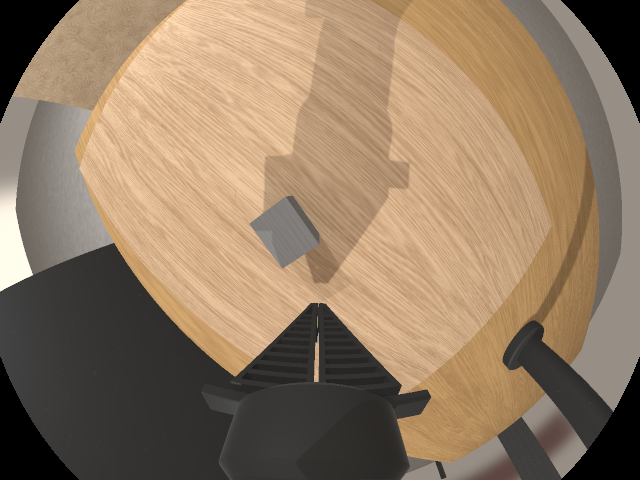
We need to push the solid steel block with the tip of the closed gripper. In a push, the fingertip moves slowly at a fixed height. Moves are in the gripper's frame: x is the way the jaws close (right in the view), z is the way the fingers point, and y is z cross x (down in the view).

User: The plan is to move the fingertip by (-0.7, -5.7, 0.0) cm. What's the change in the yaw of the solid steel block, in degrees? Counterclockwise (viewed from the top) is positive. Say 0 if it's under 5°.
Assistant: 20

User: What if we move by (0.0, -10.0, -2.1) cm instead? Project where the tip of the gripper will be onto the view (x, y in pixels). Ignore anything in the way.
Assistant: (321, 170)

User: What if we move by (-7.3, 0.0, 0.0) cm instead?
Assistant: (229, 301)

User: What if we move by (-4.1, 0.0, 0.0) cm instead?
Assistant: (266, 305)

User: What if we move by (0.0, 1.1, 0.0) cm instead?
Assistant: (317, 319)

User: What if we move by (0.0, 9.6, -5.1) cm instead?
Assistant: (315, 425)

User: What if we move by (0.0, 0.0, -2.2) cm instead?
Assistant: (317, 323)
